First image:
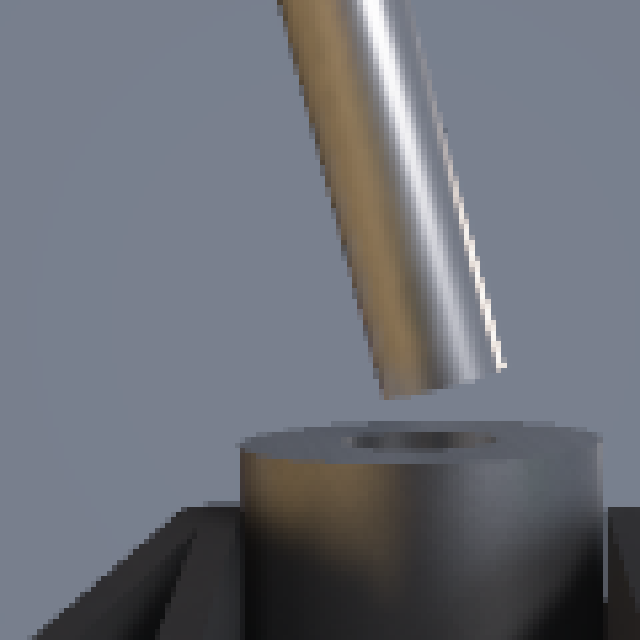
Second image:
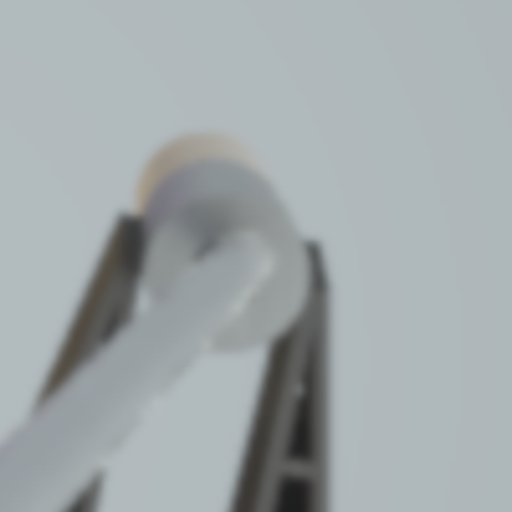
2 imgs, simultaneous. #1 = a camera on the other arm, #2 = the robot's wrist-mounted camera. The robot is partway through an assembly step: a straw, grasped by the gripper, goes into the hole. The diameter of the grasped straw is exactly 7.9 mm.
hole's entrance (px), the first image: [419, 440]
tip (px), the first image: [443, 381]
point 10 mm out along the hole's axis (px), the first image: [416, 276]
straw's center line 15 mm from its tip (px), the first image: [382, 147]
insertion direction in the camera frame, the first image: [0.02, 1.00, 0.06]
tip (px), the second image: [243, 258]
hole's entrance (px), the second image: [226, 274]
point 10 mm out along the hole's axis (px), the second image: [230, 290]
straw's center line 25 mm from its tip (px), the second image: [208, 294]
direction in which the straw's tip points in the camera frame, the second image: [0.37, -0.22, 0.90]
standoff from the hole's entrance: 0.33 cm
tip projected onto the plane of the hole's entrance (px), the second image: [241, 253]
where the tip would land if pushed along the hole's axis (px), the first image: [444, 434]
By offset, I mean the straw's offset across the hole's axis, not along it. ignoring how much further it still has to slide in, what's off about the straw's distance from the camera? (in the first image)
it's too far
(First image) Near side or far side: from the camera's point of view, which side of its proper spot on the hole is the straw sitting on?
Far side
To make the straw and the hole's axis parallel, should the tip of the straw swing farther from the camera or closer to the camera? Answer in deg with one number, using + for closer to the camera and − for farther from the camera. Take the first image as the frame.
1
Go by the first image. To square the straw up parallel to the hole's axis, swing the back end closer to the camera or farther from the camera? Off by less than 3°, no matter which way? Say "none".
none
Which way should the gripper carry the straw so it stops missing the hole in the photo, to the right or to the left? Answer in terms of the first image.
It should carry it to the left.
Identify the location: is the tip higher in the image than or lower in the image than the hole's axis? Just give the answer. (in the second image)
higher
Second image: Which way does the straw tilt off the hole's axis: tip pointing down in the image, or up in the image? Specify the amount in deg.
1° down
